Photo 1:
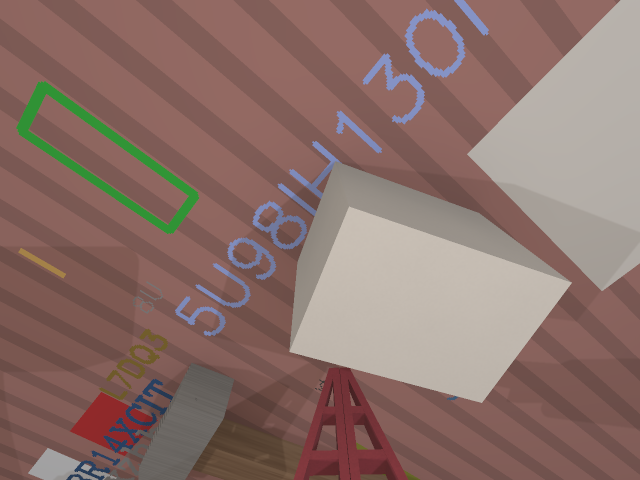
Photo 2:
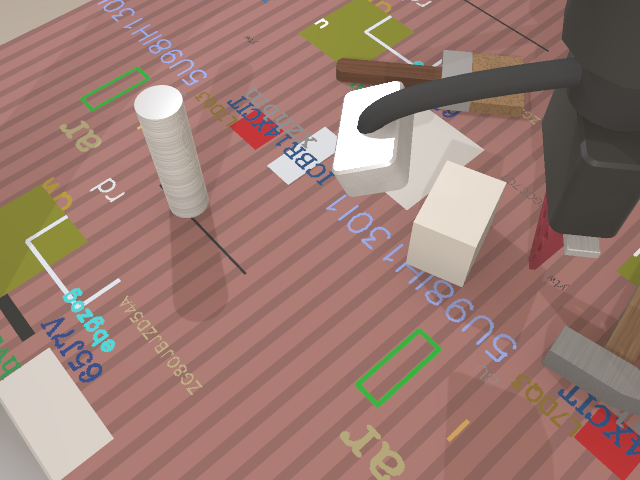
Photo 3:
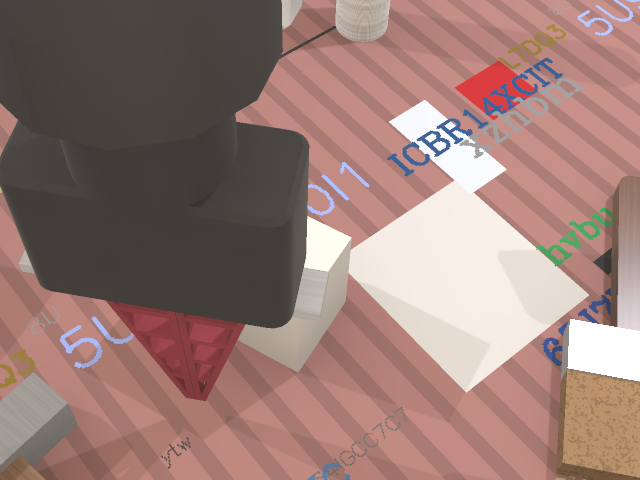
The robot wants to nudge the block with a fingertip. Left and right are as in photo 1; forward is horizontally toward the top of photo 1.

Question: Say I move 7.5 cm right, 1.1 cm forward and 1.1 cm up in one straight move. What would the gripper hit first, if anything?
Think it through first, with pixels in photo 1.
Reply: Path of the gripper's tip: (339, 371) to (530, 370)
Height above the table: 1.4 cm to 2.5 cm
Nothing is in the way.
Answer: Nothing

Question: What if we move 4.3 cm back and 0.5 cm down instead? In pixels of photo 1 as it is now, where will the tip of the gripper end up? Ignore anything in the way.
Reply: (336, 429)

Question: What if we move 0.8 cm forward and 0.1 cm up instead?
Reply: (339, 358)
